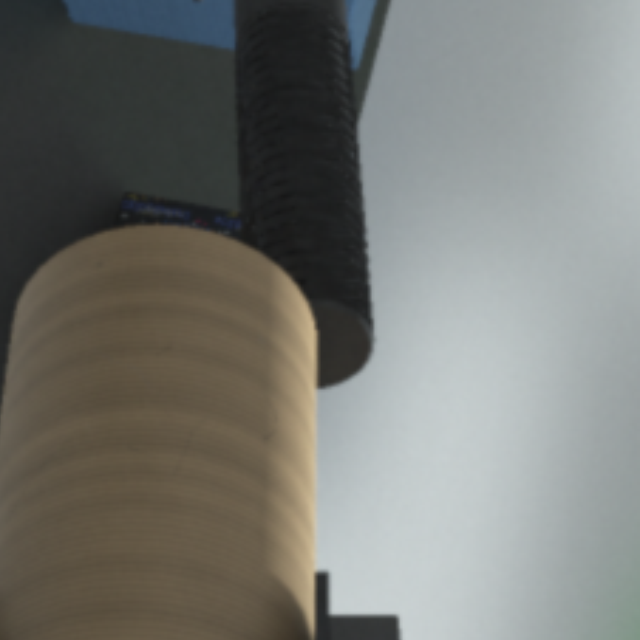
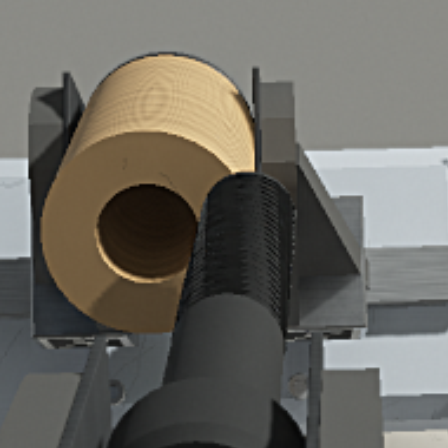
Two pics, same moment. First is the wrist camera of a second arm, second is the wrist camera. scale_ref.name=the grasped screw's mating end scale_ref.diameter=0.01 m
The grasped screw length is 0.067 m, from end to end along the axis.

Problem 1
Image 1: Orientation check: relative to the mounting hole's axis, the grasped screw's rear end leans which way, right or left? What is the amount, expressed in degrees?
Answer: left, 3 degrees
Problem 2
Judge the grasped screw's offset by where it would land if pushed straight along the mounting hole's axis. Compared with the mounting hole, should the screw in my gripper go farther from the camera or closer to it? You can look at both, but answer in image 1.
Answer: It should go closer to the camera.
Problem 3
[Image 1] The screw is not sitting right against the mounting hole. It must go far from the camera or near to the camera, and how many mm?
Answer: Near to the camera, by 1.7 mm.
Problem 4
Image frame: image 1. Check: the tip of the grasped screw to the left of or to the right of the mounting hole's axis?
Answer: right
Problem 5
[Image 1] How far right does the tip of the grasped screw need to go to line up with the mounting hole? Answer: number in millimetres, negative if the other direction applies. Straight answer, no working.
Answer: -10.7
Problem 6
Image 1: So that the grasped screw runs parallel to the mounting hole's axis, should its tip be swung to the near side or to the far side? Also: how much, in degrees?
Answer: near side, 3 degrees
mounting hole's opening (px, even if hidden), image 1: (165, 341)
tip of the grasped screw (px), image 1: (310, 349)
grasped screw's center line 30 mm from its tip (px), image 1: (294, 88)
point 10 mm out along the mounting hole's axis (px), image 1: (171, 253)
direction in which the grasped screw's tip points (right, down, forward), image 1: [0.05, 0.77, -0.64]
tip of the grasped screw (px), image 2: (248, 214)
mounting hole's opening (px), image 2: (147, 233)
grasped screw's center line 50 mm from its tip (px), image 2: (216, 421)
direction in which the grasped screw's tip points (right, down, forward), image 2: [-0.01, -0.32, 0.95]
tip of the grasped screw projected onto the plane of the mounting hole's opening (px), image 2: (248, 209)
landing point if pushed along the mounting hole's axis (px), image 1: (310, 364)
